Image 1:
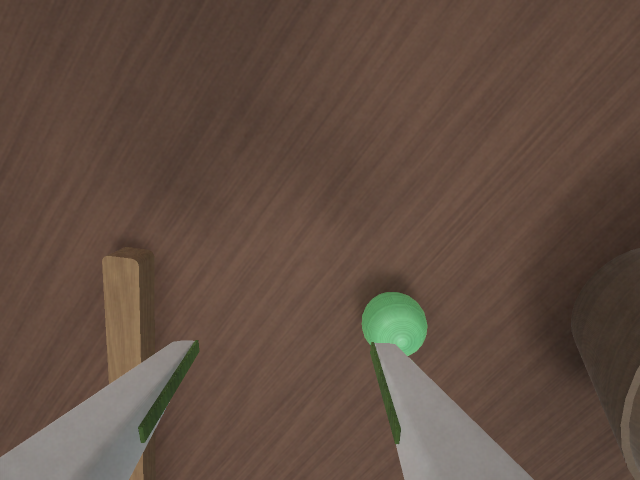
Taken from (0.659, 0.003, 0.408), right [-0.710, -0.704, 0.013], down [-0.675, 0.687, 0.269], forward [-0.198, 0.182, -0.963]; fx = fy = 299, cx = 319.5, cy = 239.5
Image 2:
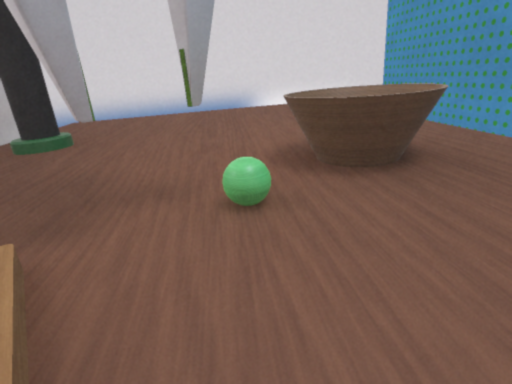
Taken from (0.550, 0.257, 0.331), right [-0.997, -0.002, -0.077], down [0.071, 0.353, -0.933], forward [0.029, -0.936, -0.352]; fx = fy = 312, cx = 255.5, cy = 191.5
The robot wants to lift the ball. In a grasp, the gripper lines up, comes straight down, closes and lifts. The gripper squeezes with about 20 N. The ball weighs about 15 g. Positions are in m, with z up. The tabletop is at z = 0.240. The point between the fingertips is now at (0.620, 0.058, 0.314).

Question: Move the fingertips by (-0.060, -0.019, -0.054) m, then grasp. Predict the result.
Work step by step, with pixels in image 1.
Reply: Open fingertips: (340, 330) and (449, 331)
Their height above the table: 0.020 m
Way in: clear.
The fingers overlap it by 0.016 m from their tips.
Width at the pads: 0.034 m
Once gripped, the pads press on it about 10° from head-on.
Weight: about 15 g
Center of mass: (393, 323), 0.003 m horizontally from the middle of where it's gripped
The pads can hold that.
Answer: It's held firmly, and lifts cleanly.

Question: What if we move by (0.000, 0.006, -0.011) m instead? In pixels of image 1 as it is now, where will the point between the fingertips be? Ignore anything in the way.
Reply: (278, 338)
